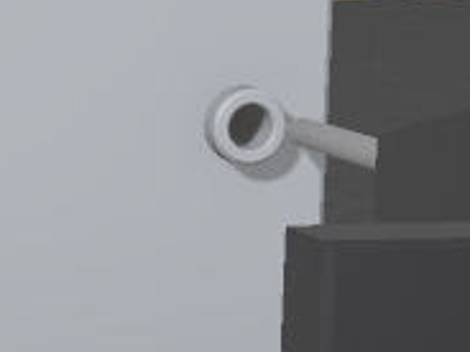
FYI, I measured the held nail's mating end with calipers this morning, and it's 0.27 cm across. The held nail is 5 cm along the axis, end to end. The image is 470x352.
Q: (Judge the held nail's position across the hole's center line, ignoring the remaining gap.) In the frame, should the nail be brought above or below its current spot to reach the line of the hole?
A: Below

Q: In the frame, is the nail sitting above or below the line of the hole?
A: Above

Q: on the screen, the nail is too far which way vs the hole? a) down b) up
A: b

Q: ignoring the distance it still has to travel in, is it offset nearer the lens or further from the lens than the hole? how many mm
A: further from the lens, 3.3 mm

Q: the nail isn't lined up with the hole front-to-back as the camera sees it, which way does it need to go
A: forward, toward the camera
